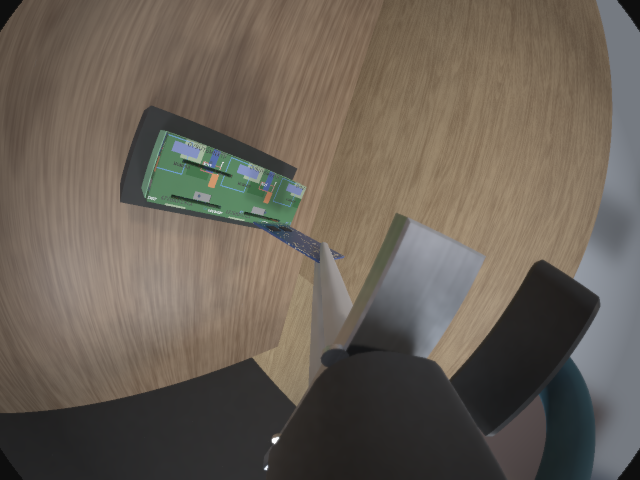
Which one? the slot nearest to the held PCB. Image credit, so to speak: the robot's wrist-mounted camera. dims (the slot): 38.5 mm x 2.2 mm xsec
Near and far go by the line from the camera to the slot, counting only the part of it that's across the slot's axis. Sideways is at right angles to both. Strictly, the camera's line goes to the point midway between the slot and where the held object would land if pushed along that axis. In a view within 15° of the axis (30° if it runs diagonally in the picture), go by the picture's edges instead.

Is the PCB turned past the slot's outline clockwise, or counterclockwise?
counterclockwise
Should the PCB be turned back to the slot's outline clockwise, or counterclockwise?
clockwise
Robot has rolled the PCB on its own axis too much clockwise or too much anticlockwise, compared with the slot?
anticlockwise
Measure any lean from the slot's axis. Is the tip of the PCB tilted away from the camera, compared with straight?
No
